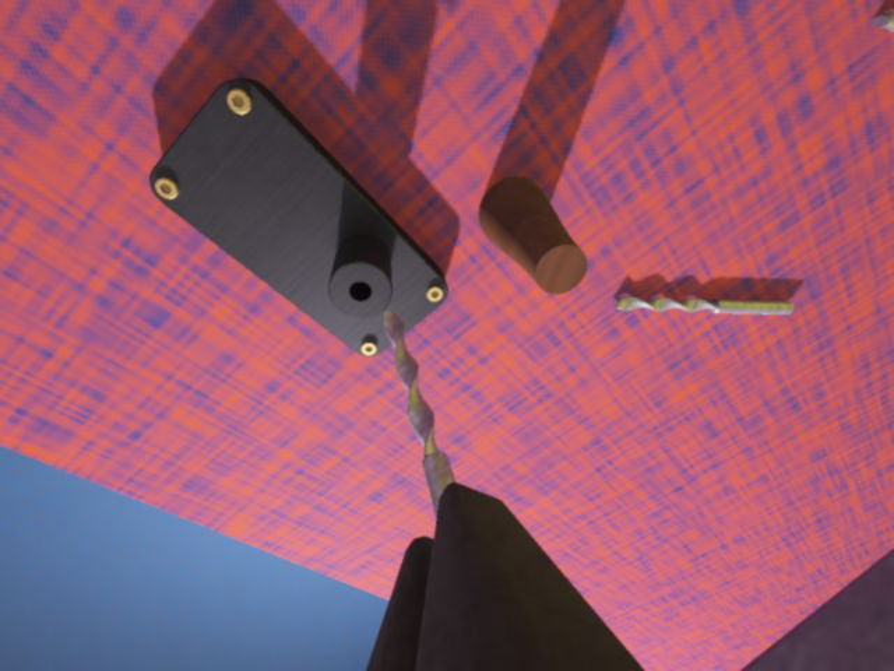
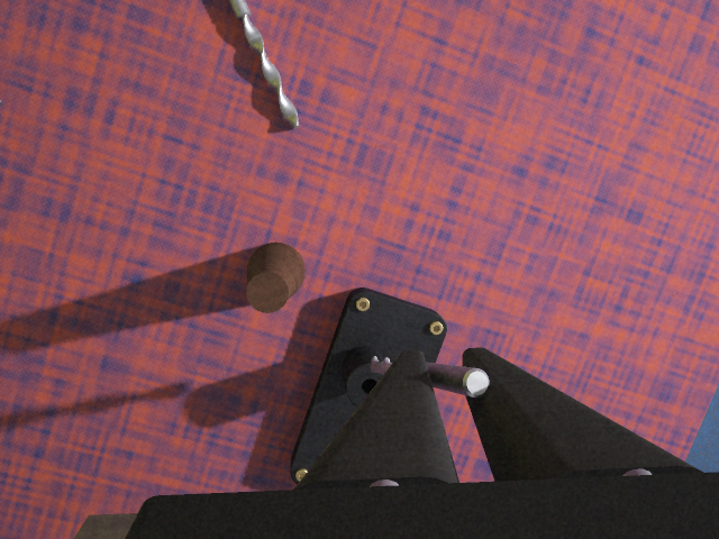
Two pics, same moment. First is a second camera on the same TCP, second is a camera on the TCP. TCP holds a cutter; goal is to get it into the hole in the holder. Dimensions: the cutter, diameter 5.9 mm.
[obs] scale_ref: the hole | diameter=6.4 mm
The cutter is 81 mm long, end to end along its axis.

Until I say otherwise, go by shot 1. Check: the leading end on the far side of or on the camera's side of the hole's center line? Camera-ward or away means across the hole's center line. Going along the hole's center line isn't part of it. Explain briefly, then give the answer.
Shot 1: leading end at [392, 315], hole at [360, 291]
Shot 2: leading end at [374, 364], hole at [370, 387]
Let g be the gap along the axis, d the offset away from shot 1's camera, and s the offset to the right in shot 1
s ≈ 9.0 mm
In shot 1 it looks 5.8 mm out along the axis: 0.46 g + 0.89 d - 0.07 s = 5.8
In shot 2 it looks 4.0 mm across the axis (right is positive): 0.99 d - 0.1 s = 4.0
Solving: g = 4.4 mm, d = 4.9 mm
So: Far side
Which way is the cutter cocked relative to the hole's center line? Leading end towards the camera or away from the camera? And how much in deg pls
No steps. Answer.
Towards, 14°
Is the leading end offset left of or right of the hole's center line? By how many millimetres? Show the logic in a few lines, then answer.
Leading end at [392, 315], hole at [360, 291]
Gap along the axis ≈ 4.5 mm
Pushed straight in, it lands at [391, 308]
Its miss has a component of 31.7 px right
Scale that way ≈ 3.54 px/mm
Offset = 31.7 / 3.54 = 9.0 mm
So: Right, 9.0 mm
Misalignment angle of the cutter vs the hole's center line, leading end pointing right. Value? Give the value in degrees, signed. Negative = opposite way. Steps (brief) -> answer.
Leading end at [392, 315]
50 mm back along its center line: [441, 482]
If it were straight, that would be at [396, 453]
The difference has a component of 50.1 px right
At about 5.11 px/mm, that's 50.1 / 5.11 = 9.8 mm
Its rear end leans asin(9.8 / 50) = 11° that way, so its leading end points left
So: -11
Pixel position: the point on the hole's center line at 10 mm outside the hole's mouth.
[358, 309]
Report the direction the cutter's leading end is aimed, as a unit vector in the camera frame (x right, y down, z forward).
[-0.29, -0.72, 0.64]
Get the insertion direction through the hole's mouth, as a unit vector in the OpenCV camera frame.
[-0.13, -0.54, 0.83]
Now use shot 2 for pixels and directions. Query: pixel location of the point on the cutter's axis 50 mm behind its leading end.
[423, 373]
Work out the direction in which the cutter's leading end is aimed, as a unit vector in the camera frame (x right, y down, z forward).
[-0.23, 0.14, 0.96]
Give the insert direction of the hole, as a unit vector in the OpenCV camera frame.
[-0.11, -0.14, 0.98]
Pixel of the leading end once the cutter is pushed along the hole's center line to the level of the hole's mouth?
[372, 360]
